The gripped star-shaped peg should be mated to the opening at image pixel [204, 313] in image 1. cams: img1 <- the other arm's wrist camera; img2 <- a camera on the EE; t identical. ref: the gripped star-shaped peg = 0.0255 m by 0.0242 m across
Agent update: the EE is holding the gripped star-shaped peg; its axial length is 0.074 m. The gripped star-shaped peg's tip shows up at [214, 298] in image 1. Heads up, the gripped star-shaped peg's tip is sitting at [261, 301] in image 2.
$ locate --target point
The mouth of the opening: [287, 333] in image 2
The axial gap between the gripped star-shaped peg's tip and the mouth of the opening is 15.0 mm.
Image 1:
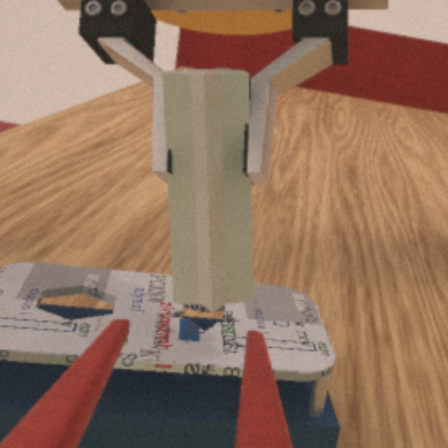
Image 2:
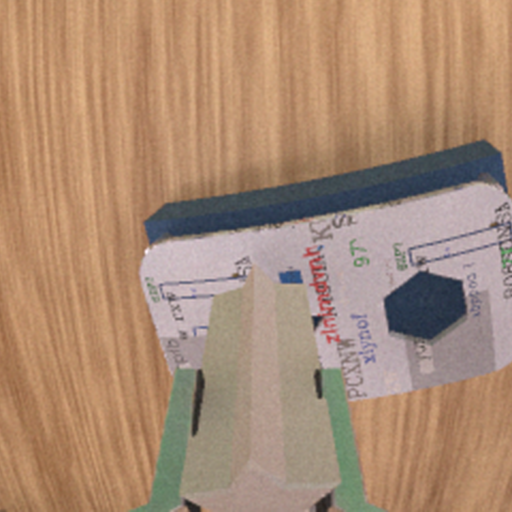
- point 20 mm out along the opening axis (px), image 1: [211, 261]
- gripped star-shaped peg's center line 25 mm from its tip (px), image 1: [211, 224]
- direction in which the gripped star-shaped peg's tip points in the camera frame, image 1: [0.00, 0.97, 0.23]
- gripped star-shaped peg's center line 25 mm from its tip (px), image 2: [261, 352]
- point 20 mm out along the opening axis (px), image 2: [277, 368]
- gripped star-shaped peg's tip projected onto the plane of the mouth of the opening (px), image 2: [270, 278]
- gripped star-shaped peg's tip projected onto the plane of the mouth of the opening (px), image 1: [208, 340]
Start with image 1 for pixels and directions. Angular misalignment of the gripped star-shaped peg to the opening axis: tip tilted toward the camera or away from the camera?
toward
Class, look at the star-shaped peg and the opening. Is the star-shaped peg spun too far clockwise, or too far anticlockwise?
clockwise
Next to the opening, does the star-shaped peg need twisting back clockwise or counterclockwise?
counterclockwise
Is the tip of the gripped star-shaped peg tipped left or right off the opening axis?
right
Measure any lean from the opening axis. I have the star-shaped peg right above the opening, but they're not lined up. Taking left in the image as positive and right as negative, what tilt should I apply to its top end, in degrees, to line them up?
-10°
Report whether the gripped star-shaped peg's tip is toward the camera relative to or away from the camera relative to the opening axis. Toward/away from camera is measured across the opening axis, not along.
toward
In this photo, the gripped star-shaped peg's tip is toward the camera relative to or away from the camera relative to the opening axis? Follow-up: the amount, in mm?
toward, 20.5 mm
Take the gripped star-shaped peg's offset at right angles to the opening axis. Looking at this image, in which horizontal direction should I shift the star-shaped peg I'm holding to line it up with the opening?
To the left.
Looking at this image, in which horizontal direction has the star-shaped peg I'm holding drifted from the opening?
To the right.
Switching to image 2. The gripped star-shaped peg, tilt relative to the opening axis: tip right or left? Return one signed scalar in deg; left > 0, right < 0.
+10
